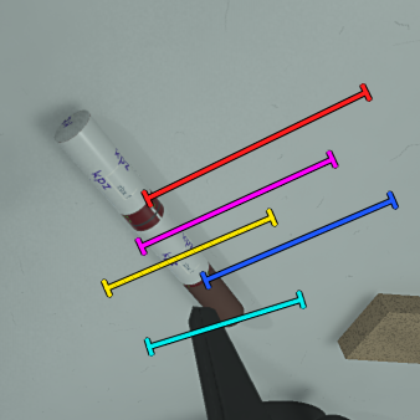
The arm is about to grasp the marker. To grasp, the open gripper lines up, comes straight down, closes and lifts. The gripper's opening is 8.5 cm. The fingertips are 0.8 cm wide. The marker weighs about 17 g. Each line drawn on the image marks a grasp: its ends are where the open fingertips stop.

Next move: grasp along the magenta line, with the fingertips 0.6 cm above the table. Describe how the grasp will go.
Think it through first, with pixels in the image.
Open fingertips: [141, 246] and [332, 159]
Way in: clear.
The fingers overlap it by 1.1 cm from their tips.
Width at the pads: 1.5 cm
Once gripped, the pads press on it head-on.
Weight: about 17 g
Center of mass: [165, 237], 0.1 cm horizontally from the middle of where it's gripped
The pads can hold that.
Answer: It's held firmly, and lifts cleanly.
